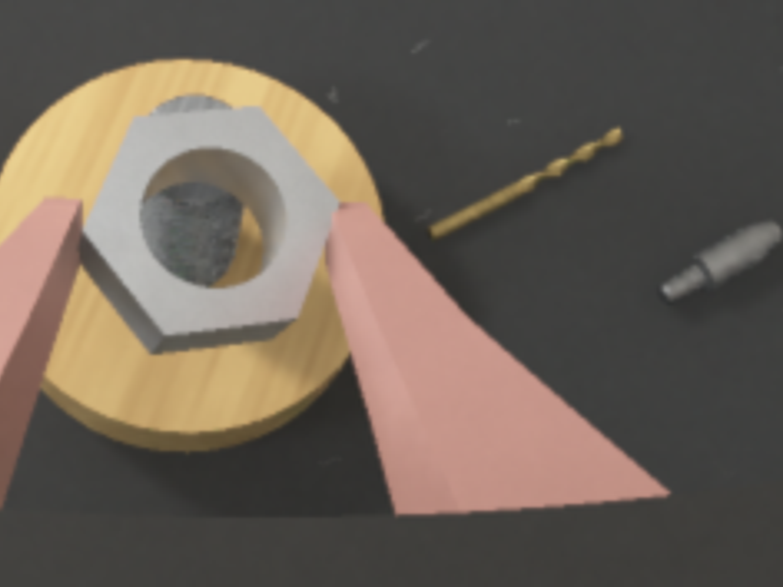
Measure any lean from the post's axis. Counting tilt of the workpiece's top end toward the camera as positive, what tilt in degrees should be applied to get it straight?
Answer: -3°
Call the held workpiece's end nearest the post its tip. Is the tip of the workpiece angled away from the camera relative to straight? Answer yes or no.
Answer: yes
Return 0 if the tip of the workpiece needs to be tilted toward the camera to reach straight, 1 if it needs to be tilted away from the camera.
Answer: 0
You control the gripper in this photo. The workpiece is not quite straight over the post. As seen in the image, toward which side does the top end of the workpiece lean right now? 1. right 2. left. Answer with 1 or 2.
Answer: 1
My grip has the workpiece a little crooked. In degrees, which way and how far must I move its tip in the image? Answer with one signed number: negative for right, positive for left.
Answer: -7°
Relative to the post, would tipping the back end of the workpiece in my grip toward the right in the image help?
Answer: No
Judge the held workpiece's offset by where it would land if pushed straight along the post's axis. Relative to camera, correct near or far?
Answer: Far
